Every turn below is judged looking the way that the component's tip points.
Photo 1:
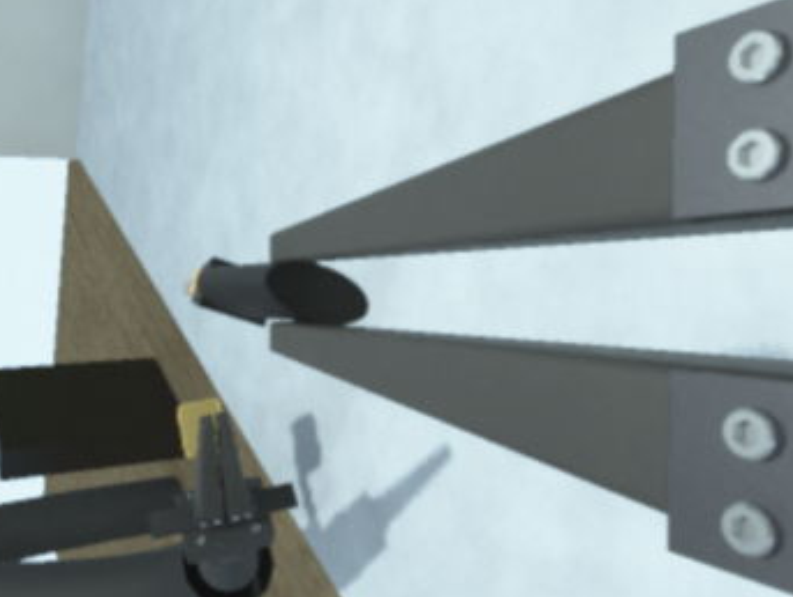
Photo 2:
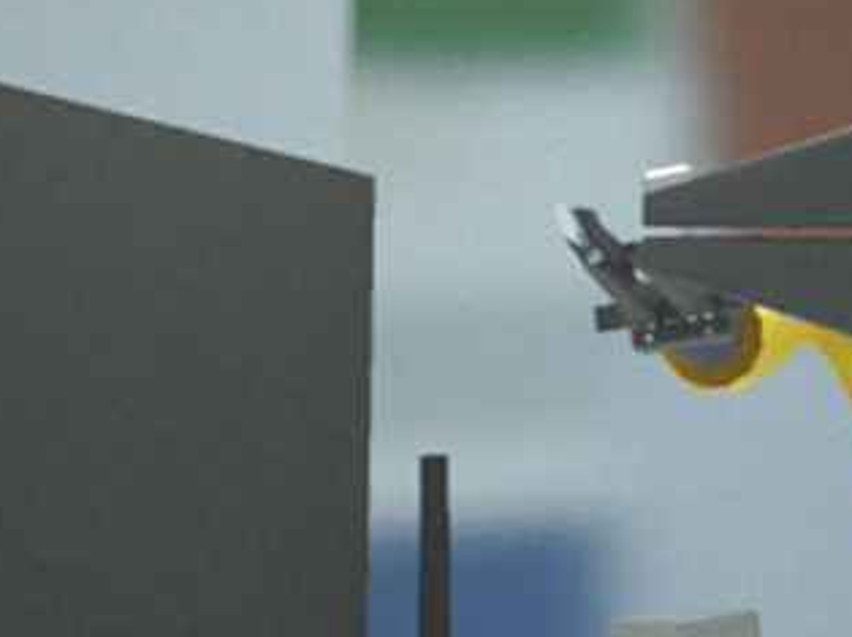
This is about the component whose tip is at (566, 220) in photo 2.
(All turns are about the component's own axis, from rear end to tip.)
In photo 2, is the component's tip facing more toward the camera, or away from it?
toward
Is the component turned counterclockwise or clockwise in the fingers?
clockwise
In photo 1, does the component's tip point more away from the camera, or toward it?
away
